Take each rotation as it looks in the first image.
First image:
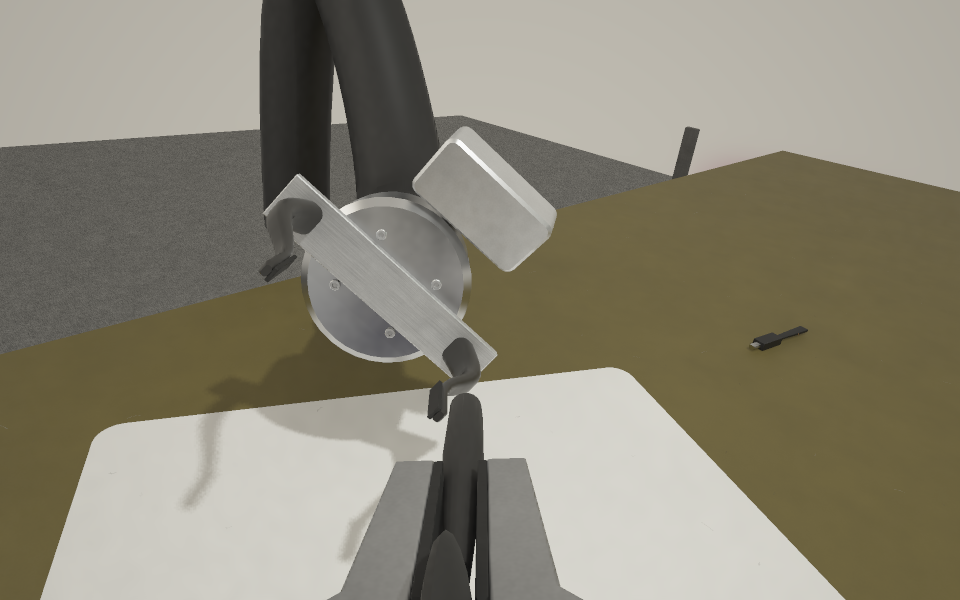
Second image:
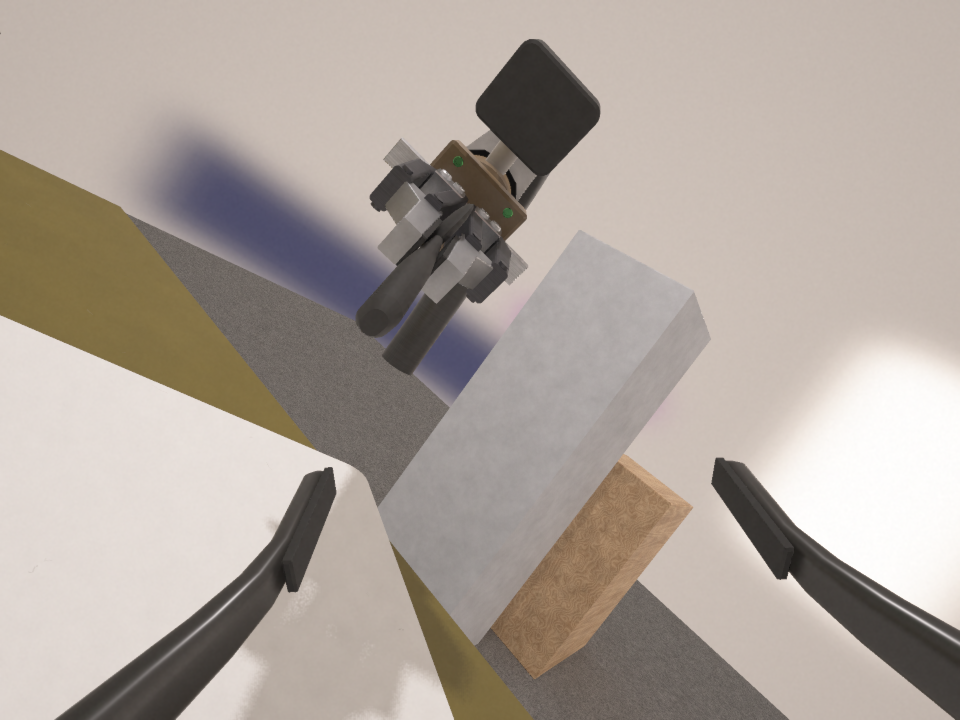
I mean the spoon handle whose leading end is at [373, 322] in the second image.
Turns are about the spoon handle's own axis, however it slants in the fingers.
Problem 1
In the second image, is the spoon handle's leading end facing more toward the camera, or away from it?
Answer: Toward
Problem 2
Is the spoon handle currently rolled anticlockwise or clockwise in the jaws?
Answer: Anticlockwise
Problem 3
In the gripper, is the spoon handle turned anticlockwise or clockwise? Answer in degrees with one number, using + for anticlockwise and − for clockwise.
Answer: 5
